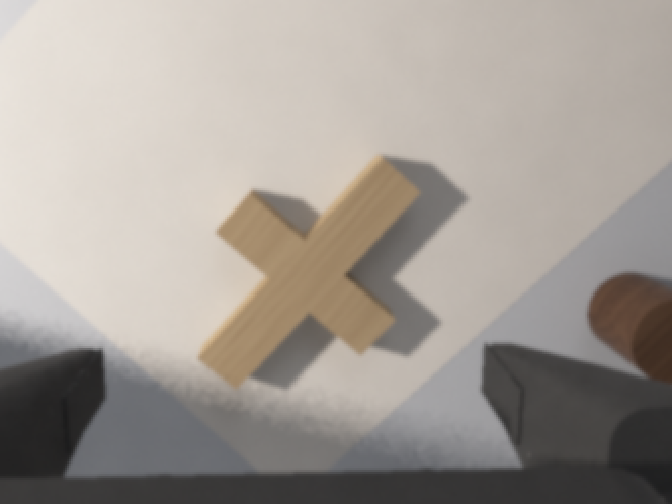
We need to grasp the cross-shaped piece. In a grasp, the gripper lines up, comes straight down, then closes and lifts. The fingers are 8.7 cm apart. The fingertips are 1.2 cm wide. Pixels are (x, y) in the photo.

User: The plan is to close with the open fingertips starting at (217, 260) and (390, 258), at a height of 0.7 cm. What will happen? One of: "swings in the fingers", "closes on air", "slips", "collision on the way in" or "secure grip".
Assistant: secure grip
